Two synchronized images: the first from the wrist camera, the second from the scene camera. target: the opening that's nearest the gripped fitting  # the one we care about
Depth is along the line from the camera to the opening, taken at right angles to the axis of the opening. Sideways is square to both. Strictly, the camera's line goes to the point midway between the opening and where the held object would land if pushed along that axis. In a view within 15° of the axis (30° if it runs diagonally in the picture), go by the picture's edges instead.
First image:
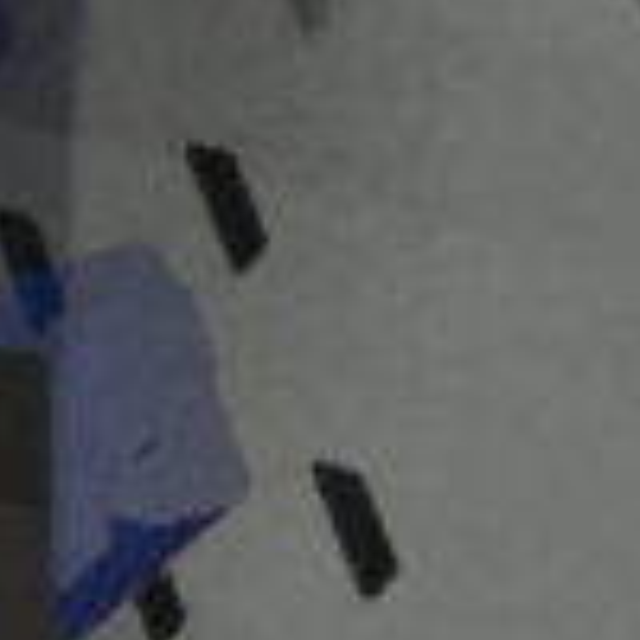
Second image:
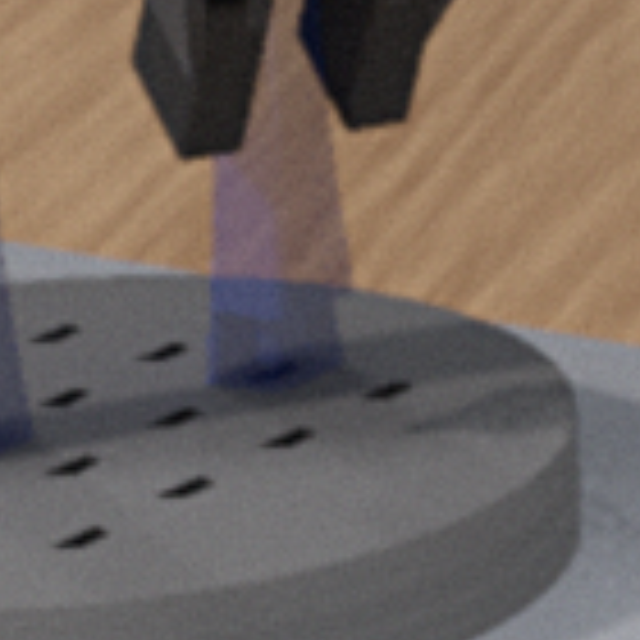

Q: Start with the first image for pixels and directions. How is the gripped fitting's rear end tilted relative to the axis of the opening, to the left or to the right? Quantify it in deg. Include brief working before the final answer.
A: Tip at [186, 327]
10 mm back along its center line: [58, 459]
If it were straight, that would be at [57, 459]
The difference has a component of 0.8 px to the right
At about 29.36 px/mm, that's 0.8 / 29.36 = 0.0 mm
Its rear end leans asin(0.0 / 10) = 0° that way
Answer: 0°

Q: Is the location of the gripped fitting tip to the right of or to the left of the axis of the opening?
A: Right
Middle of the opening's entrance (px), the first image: [229, 204]
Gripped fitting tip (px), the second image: [286, 356]
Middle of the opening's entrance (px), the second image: [290, 439]
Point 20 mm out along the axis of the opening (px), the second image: [276, 199]
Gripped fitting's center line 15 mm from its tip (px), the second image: [276, 174]
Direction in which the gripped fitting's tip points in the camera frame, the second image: [0.07, 0.92, 0.39]
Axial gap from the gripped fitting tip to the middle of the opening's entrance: 7.7 mm
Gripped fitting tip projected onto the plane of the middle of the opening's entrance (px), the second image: [291, 448]
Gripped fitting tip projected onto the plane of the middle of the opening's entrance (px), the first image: [272, 238]
